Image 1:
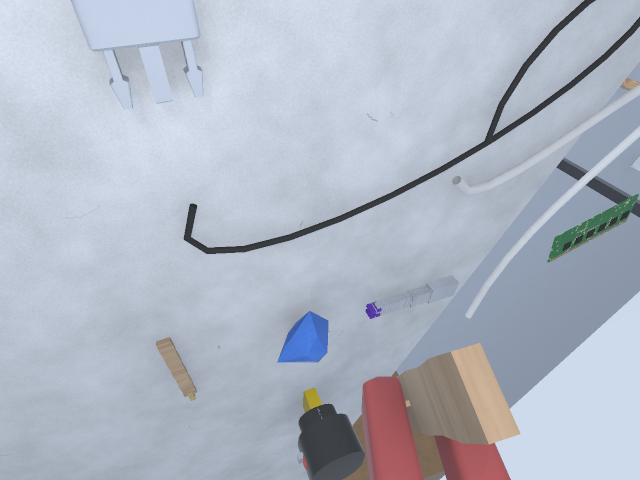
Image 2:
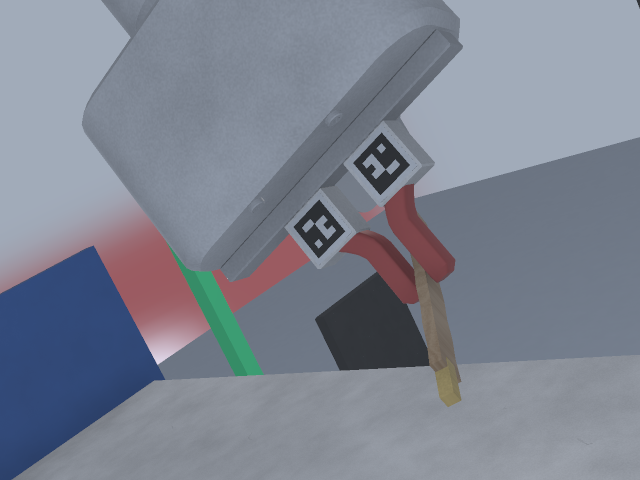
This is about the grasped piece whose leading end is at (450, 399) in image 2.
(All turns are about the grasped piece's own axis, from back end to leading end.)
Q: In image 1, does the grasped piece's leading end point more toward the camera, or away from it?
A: Away
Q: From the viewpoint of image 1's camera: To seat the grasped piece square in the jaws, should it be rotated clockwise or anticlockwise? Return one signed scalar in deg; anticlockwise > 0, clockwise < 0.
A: -16
